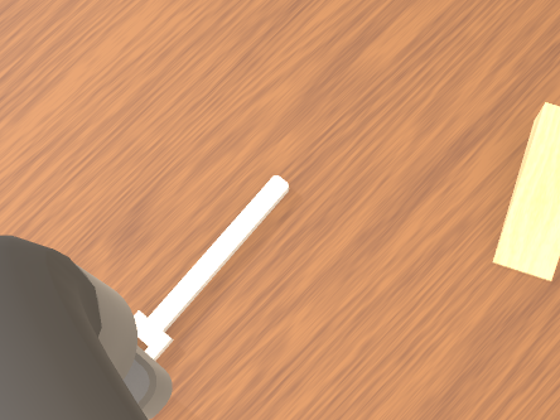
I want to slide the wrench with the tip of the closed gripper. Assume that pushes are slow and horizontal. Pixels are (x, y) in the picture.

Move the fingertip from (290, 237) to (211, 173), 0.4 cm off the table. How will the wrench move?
It slides, and turns counterclockwise by about 30° (seen from above).
